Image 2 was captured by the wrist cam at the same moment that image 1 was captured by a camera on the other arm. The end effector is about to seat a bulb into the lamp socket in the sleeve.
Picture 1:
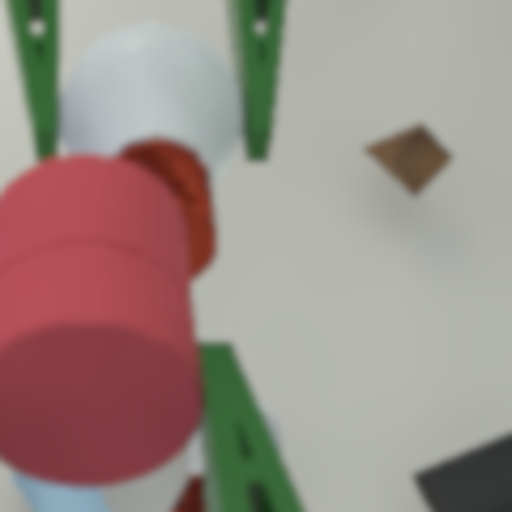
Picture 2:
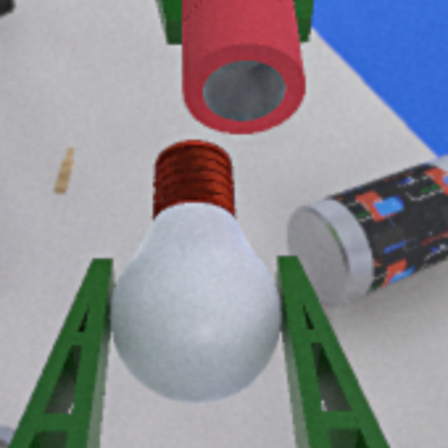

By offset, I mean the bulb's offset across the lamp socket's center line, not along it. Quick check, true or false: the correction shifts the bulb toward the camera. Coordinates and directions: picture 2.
True
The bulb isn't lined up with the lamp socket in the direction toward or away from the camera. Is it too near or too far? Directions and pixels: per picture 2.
Too far
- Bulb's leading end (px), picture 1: (161, 248)
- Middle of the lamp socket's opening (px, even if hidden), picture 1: (85, 237)
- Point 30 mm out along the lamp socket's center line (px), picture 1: (85, 119)
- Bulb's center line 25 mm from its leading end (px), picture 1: (153, 154)
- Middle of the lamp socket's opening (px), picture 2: (244, 92)
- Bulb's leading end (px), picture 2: (193, 164)
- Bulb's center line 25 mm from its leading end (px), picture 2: (194, 263)
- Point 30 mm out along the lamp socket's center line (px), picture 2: (253, 203)
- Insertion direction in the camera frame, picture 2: [0.00, -0.77, 0.64]
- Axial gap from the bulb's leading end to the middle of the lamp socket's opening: 11 mm
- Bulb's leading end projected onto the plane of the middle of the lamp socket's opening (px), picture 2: (192, 126)
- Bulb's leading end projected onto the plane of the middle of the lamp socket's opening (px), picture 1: (165, 298)
